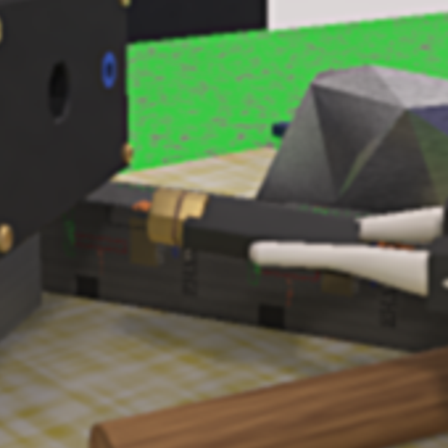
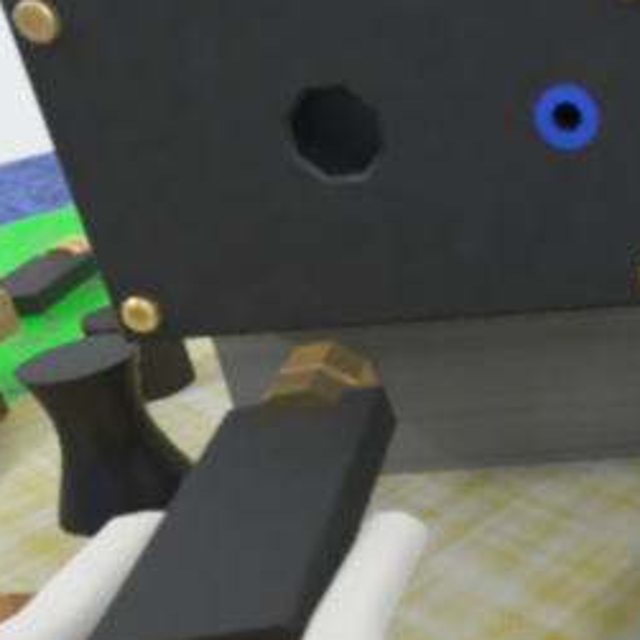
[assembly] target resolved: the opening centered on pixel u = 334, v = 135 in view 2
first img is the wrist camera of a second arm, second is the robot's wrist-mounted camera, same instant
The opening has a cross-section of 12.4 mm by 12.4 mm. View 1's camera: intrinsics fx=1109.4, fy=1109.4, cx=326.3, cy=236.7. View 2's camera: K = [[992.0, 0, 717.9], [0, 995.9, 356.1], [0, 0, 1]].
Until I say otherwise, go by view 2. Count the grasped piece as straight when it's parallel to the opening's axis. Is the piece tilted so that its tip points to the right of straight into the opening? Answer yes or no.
no
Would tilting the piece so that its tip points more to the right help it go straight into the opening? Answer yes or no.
yes
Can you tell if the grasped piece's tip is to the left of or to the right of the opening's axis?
right
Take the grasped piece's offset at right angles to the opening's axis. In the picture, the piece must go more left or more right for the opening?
More left
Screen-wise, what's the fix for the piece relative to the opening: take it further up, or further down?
Take it further up on the screen.
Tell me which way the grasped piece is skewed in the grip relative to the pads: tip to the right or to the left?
left
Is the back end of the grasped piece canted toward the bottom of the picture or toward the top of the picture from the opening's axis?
down
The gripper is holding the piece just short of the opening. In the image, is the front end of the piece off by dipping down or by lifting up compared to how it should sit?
up
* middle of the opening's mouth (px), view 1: (60, 91)
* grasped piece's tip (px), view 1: (154, 213)
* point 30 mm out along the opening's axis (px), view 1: (185, 99)
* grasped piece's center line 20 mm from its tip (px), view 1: (236, 227)
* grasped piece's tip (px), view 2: (331, 379)
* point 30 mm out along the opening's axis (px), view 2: (248, 196)
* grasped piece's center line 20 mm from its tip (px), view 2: (286, 472)
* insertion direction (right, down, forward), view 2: [-0.02, -0.44, 0.90]
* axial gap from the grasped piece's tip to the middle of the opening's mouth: 22.1 mm
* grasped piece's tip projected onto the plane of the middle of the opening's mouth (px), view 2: (379, 314)
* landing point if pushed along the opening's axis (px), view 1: (65, 206)
